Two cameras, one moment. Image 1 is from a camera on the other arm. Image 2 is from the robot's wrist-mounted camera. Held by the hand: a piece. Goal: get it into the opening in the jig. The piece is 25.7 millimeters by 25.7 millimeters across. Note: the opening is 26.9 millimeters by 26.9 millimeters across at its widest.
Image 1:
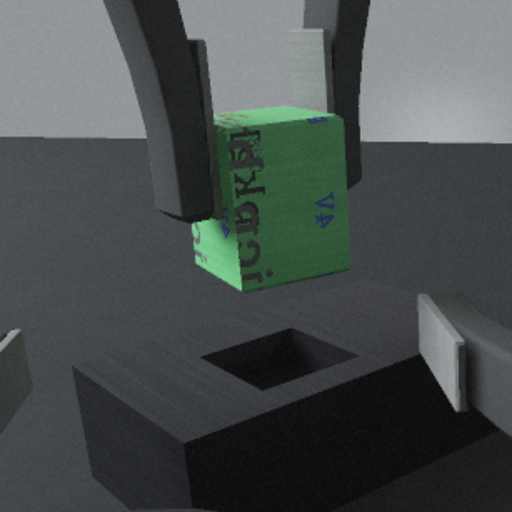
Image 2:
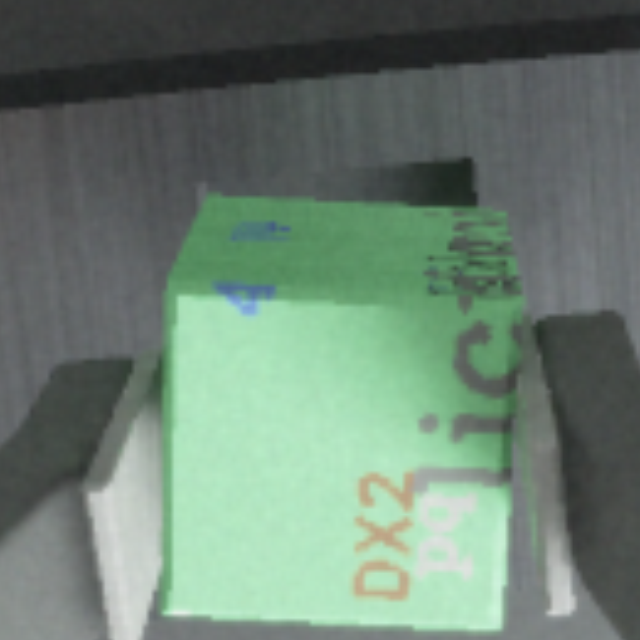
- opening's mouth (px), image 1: (278, 356)
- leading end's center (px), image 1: (272, 269)
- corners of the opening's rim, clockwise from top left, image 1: (199, 356), (291, 327), (359, 356), (262, 391)
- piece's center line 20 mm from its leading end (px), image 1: (264, 179)
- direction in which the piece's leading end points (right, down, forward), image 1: [0.05, 0.92, 0.38]
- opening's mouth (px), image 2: (347, 305)
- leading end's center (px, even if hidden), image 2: (349, 344)
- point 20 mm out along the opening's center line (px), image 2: (341, 361)
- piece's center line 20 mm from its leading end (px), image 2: (341, 411)
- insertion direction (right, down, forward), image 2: [-0.11, -0.30, 0.95]
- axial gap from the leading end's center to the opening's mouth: 21.8 mm
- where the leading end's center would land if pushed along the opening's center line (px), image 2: (355, 286)
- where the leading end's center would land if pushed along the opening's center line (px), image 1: (279, 359)

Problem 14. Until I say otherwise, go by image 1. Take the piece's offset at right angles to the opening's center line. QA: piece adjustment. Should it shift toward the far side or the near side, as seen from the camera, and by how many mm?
Far side, 2.1 mm

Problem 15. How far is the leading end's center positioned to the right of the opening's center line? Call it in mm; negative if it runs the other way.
0.2

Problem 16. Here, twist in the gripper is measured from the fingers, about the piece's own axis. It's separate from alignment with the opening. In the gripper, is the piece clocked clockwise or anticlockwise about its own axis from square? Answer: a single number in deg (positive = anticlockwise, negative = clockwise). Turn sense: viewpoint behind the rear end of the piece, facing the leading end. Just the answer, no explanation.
-9

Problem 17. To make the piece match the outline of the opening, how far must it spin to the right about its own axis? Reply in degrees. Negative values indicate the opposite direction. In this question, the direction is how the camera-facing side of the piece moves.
9
